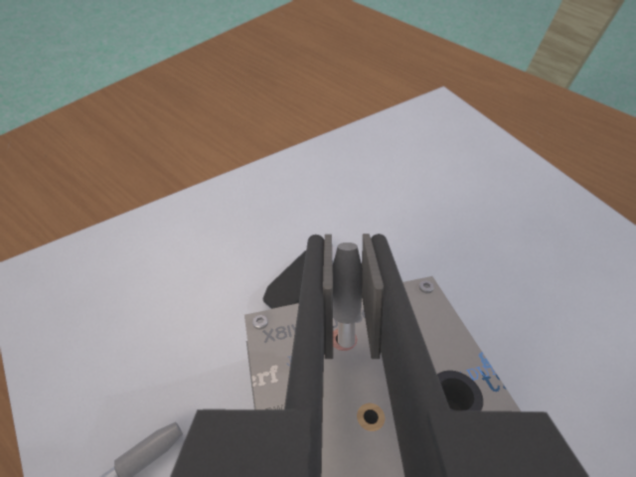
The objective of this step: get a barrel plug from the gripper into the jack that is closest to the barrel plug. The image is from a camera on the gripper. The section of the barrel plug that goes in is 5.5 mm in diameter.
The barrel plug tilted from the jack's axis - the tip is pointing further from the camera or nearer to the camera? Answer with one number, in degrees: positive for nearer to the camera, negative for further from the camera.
19
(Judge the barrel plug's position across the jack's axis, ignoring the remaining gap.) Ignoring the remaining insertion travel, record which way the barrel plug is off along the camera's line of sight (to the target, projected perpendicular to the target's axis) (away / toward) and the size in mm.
Toward, 7.2 mm
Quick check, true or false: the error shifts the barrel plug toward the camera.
True
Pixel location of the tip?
(346, 344)
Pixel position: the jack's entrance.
(343, 338)
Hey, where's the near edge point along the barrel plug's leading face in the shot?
(346, 347)
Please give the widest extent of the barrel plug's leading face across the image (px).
12
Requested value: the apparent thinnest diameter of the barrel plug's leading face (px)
7
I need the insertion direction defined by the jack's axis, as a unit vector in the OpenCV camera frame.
[0.02, 0.75, 0.66]
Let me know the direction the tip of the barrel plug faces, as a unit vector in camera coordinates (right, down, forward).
[0.02, 0.93, 0.38]
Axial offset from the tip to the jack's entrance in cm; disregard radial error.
0.79 cm
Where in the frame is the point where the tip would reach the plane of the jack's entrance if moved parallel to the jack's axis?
(345, 357)
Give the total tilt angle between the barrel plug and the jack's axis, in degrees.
19
